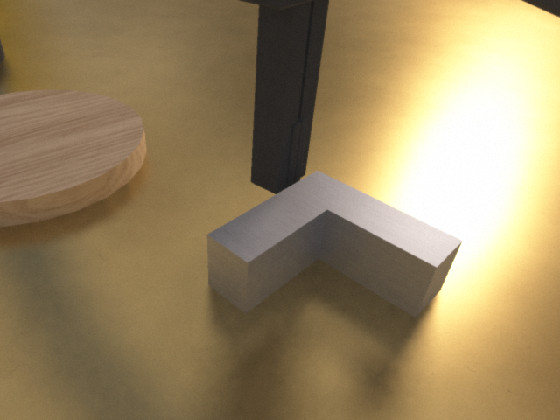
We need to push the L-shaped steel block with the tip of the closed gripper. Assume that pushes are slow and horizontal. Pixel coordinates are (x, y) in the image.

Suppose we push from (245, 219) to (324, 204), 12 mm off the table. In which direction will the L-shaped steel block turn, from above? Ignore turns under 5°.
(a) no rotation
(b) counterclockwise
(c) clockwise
c
